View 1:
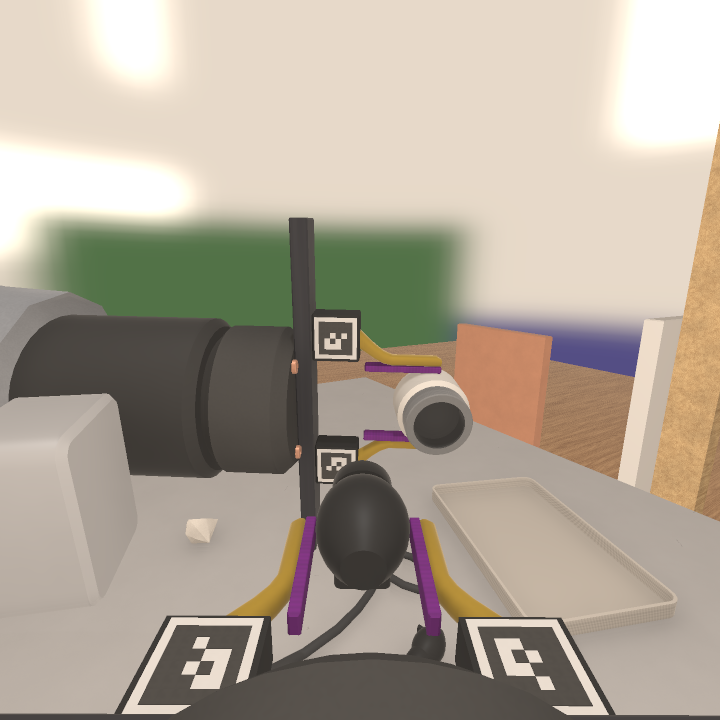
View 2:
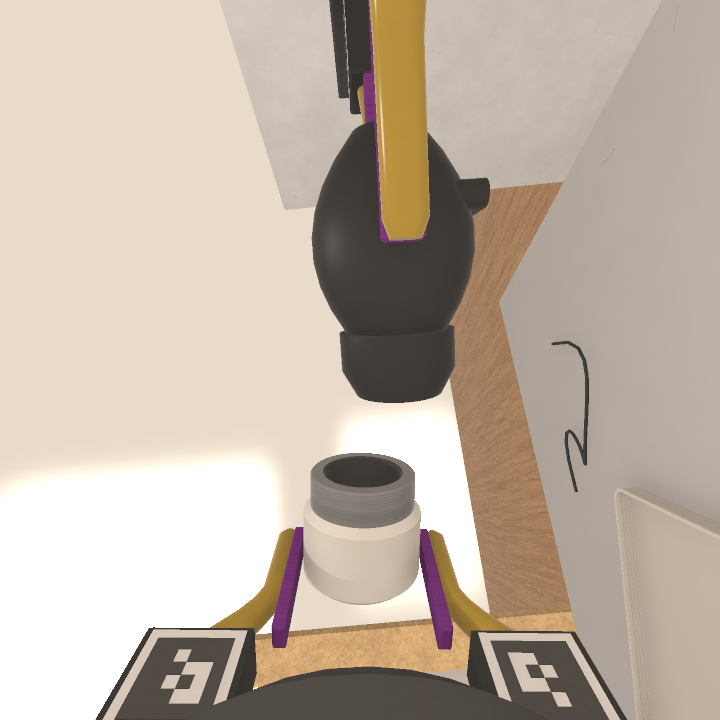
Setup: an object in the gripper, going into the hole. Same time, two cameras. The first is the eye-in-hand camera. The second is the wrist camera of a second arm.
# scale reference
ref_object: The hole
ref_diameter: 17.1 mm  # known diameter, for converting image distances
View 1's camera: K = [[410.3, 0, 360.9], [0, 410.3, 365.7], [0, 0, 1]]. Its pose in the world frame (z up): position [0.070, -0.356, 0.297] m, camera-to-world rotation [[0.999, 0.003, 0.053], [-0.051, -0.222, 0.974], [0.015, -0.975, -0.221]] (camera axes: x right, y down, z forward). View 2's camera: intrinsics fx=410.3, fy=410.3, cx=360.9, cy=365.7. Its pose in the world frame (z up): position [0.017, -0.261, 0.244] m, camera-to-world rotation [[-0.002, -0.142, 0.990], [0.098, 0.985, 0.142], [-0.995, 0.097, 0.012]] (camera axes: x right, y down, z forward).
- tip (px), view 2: [399, 391]
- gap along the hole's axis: 24 mm
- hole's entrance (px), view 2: [362, 470]
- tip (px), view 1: [362, 480]
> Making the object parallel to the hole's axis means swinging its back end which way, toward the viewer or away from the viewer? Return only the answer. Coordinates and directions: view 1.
away
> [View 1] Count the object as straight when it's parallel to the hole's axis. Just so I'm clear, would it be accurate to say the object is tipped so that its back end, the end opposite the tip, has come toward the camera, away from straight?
Yes
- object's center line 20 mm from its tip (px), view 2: [392, 252]
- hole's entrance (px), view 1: [439, 425]
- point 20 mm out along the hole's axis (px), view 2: [364, 382]
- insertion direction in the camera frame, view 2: [-0.02, 0.99, 0.14]
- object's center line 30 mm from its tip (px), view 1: [363, 552]
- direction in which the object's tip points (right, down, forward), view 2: [0.06, 0.98, 0.19]
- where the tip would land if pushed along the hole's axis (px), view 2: [394, 539]
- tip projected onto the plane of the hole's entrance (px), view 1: [358, 438]
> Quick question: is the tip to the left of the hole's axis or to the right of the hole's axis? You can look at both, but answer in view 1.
left
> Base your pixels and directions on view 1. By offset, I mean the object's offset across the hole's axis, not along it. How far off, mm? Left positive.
28 mm
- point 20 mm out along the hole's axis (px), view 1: [454, 457]
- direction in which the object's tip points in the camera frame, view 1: [-0.01, -0.26, 0.97]
